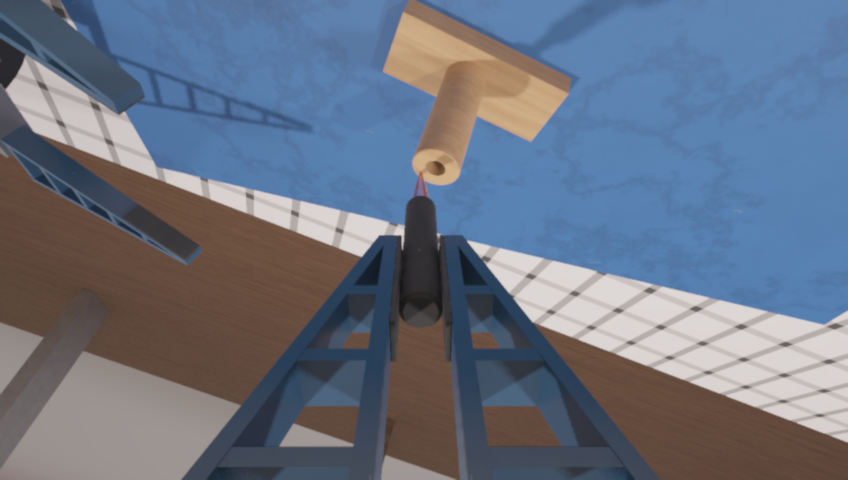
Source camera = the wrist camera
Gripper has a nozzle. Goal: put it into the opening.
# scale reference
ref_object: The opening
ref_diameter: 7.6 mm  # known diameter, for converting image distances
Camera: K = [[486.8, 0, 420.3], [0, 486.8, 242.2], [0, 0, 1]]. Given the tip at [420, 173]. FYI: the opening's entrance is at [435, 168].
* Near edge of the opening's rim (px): [438, 161]
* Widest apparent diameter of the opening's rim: 21 px
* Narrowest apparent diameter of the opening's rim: 14 px
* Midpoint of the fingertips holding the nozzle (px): [420, 251]
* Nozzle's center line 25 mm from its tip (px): [420, 198]
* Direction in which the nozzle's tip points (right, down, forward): [0.00, -0.45, 0.89]
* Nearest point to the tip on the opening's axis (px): [435, 169]
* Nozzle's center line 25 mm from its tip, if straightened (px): [402, 225]
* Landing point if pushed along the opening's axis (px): [421, 172]
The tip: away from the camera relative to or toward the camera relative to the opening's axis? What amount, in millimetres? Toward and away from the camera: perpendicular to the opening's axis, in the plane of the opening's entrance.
5 mm away
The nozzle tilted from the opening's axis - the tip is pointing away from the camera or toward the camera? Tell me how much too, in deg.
30° away
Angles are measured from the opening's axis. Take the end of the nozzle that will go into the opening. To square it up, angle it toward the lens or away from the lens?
Toward the lens
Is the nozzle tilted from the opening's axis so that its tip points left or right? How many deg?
7° left
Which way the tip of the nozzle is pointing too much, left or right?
It points too much to the left.
